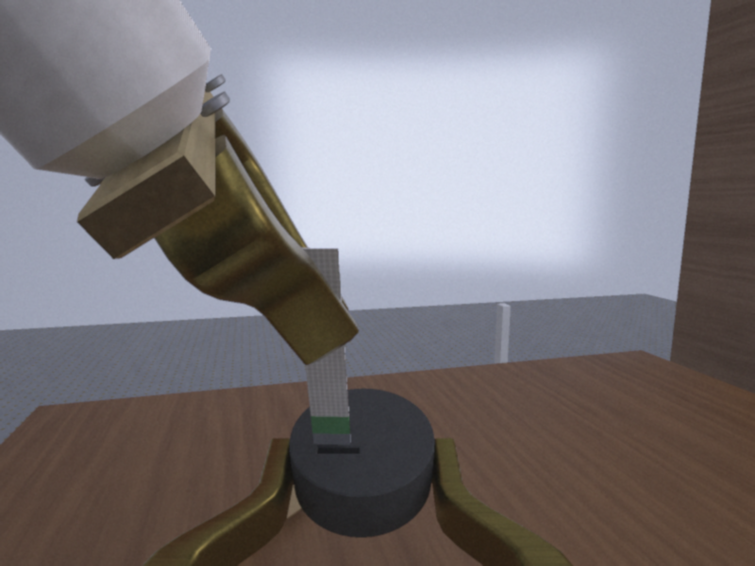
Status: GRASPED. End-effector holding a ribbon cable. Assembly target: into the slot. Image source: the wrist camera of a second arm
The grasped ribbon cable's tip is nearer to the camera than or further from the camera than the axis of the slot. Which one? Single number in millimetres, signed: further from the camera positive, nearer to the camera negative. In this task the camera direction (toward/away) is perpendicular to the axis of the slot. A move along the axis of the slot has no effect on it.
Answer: +1.3
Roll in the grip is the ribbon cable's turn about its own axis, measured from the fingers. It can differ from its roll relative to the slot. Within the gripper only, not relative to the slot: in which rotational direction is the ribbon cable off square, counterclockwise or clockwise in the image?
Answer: Clockwise
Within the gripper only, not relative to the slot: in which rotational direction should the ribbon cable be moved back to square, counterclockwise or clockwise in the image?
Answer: Counterclockwise
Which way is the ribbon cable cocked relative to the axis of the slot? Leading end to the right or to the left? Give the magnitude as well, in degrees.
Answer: 1 degree right
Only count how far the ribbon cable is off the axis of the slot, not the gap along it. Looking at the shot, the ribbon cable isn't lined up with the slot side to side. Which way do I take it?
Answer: Right
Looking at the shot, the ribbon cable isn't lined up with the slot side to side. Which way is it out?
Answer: Left
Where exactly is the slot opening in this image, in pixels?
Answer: (338, 449)
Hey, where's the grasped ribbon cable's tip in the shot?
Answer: (332, 443)
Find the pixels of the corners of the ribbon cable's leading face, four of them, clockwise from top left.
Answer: (314, 441), (350, 442), (350, 444), (313, 443)
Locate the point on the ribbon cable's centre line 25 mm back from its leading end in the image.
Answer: (326, 370)
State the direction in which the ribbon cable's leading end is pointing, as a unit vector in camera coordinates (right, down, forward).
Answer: [0.02, 0.88, 0.48]
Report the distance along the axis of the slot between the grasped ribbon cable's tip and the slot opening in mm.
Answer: 1.4 mm
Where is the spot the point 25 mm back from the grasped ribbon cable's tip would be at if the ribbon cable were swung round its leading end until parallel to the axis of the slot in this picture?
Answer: (328, 369)
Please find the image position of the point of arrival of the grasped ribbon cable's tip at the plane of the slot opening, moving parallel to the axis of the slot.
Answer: (332, 446)
